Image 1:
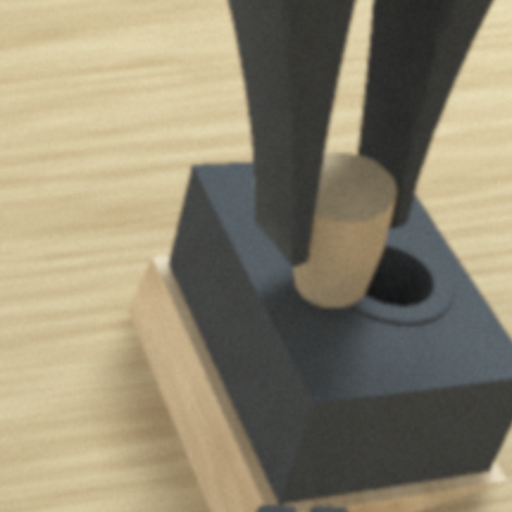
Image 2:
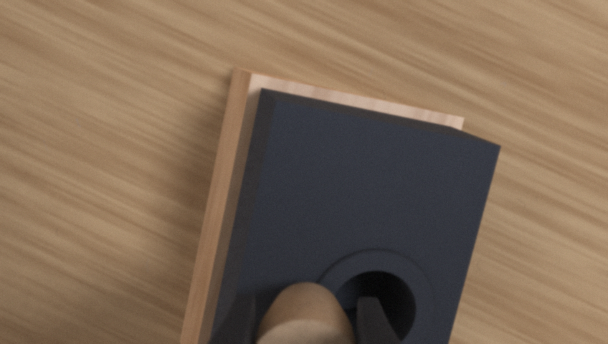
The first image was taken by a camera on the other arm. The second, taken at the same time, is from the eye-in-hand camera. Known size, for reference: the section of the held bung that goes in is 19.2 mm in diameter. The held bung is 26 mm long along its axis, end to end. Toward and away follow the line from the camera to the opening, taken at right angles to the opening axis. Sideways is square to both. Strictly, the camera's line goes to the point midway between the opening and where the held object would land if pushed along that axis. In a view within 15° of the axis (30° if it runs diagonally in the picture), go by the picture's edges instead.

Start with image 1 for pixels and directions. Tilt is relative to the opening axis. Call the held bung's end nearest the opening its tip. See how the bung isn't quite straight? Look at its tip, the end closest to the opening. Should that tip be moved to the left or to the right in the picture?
Left

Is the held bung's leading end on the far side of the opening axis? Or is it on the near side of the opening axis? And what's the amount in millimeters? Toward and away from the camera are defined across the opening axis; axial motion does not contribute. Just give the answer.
Near side, 10.5 mm
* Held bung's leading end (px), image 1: (330, 281)
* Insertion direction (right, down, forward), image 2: [-0.16, -0.20, 0.97]
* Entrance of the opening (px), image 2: (372, 313)

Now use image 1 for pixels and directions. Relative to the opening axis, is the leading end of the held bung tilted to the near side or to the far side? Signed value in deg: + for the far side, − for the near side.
7

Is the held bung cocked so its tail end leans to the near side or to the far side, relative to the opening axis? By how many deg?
Near side, 7 degrees
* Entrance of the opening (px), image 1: (389, 274)

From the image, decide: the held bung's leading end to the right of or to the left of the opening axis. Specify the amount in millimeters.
Left, 11.0 mm

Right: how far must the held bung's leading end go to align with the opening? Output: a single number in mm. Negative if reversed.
11.0
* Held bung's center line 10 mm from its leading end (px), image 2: (305, 334)
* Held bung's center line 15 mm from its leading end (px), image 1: (338, 228)
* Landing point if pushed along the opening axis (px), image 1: (329, 286)
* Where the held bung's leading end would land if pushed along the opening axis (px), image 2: (305, 312)
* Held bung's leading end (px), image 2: (306, 315)
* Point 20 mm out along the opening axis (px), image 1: (415, 201)
